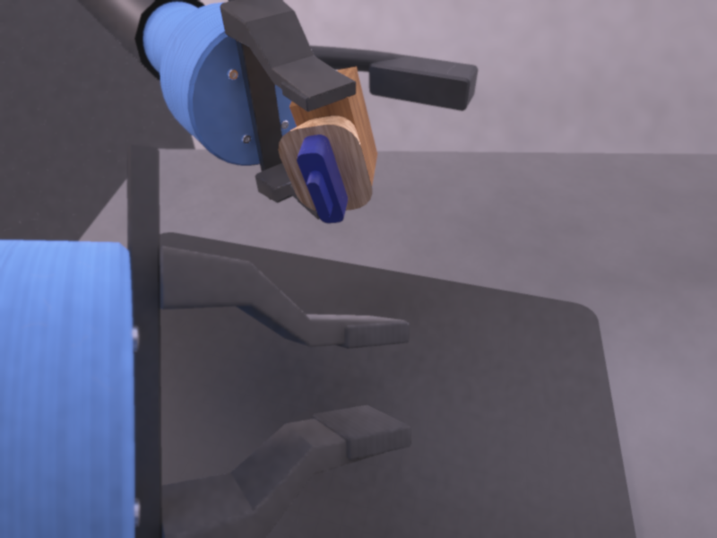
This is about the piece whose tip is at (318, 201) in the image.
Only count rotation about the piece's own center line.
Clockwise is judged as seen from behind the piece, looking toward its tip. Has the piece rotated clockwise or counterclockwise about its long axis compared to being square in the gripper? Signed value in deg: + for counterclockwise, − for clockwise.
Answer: -13
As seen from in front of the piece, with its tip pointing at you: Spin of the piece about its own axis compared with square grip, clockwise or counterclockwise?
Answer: Counterclockwise
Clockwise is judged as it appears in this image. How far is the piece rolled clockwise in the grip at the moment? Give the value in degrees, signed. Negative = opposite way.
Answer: -13
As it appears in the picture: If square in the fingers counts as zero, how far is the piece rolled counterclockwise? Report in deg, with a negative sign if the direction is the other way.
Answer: +13
